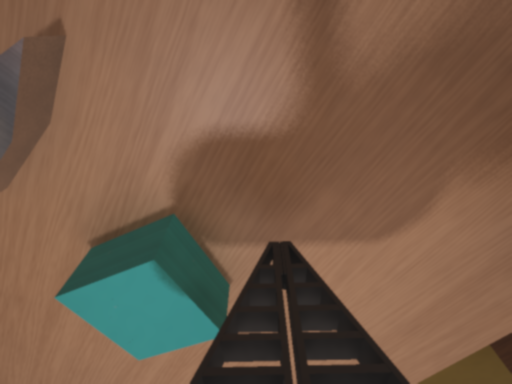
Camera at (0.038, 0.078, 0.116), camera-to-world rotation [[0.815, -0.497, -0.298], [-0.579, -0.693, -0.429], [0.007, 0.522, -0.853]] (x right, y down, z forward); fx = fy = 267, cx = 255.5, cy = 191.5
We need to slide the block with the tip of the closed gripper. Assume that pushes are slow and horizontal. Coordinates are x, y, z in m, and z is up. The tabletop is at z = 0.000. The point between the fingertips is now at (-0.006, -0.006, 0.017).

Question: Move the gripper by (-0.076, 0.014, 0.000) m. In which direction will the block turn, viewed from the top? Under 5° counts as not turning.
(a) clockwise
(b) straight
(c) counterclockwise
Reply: b

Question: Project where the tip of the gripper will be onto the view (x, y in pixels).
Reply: (151, 292)

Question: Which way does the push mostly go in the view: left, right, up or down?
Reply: left
